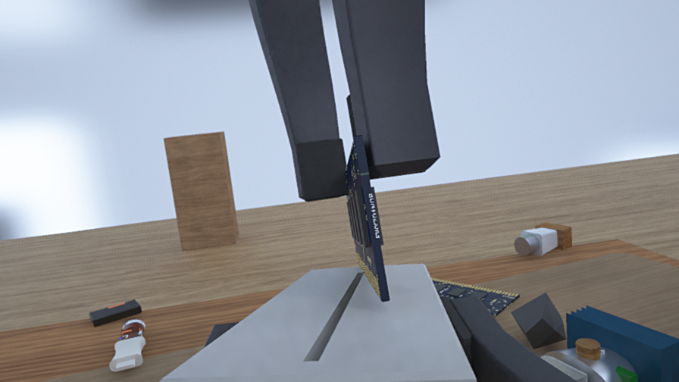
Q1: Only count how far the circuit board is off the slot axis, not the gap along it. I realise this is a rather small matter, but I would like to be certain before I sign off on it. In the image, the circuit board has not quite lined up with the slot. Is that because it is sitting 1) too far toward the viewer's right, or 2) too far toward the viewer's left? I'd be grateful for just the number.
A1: 1
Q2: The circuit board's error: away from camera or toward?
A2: Away from the camera.
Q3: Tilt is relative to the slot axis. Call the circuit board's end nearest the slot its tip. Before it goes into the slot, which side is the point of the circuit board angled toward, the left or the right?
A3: It's angled toward the right.
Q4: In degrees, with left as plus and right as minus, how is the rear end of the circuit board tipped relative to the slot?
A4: +5°
